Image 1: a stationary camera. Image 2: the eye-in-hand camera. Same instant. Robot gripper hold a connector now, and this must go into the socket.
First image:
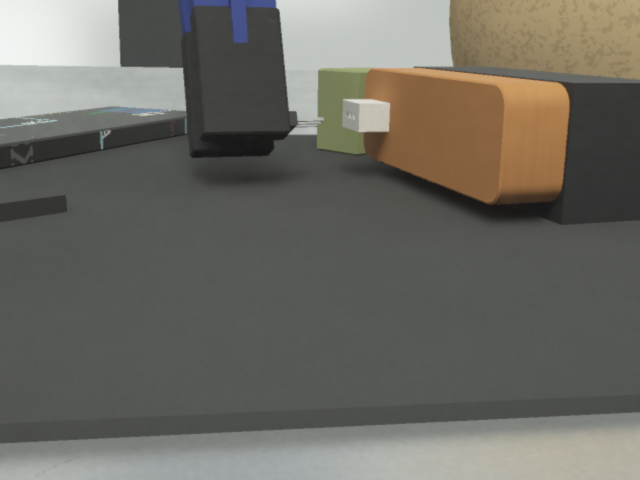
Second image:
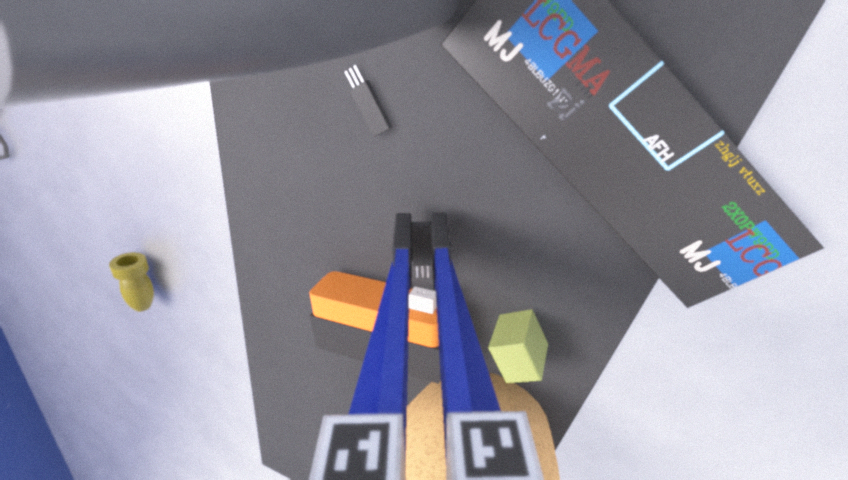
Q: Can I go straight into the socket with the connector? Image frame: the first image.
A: No. Twist the connector 22° clockwise, as seen from its rear end. Shift the connector 0.0016 m up in the image and 0.0007 m away from the camera. Then guide it straight in.

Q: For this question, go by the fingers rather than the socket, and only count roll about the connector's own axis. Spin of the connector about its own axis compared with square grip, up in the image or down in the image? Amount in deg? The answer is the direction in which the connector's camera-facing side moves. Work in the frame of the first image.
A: 0°

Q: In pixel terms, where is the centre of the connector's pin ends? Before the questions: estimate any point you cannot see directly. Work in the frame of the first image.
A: (320, 122)

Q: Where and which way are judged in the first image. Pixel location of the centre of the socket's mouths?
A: (350, 115)

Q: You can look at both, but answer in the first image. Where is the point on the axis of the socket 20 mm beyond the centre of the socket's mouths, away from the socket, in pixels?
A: (274, 116)

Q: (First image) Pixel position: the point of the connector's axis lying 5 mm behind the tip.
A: (300, 122)

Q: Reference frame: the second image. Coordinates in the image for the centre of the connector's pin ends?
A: (422, 277)

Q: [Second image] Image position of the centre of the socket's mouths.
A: (423, 293)

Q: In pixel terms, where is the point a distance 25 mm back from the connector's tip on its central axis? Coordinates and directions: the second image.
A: (421, 230)

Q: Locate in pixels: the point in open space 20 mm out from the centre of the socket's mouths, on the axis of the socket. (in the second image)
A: (422, 258)

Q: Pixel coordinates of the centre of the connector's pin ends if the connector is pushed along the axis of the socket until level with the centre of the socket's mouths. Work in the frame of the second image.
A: (422, 291)

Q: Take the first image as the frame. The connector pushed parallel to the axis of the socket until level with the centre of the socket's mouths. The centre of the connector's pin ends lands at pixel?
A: (351, 121)
